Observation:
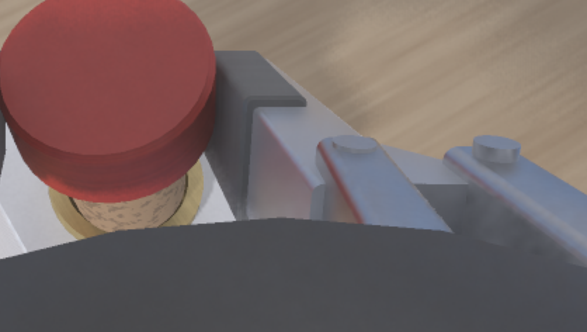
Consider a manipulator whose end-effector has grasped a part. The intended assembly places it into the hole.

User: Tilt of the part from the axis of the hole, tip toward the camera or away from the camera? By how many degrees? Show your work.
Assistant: If it were straight, the part would be seen about 28° from end-on
It's seen about 27° from end-on
Its top leans 28 - 27 = 1° toward the camera, so its tip points away from the camera
Final answer: Away, 1 degree

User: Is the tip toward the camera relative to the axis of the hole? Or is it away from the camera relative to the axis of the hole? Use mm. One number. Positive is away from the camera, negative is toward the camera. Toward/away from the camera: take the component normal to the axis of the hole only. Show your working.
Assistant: Tip at (128, 182), hole at (125, 176)
Gap along the axis ≈ 1.9 mm
Pushed straight in, it lands at (127, 186)
Its miss has a component of 10.2 px toward the camera
Scale that way ≈ 4.52 px/mm
Offset = 10.2 / 4.52 = 2.3 mm
Final answer: -2.3

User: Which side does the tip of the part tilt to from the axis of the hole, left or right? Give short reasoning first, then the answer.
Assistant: Tip at (128, 182)
30 mm back along its center line: (110, 98)
If it were straight, that would be at (139, 96)
The difference has a component of 29.3 px left
At about 6.13 px/mm, that's 29.3 / 6.13 = 4.8 mm
Its top leans asin(4.8 / 30) = 9° that way, so its tip points right
Final answer: Right
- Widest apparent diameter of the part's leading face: 113 px
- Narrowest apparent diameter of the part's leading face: 100 px
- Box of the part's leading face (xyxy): [72, 133, 184, 234]
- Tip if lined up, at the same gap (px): (126, 171)
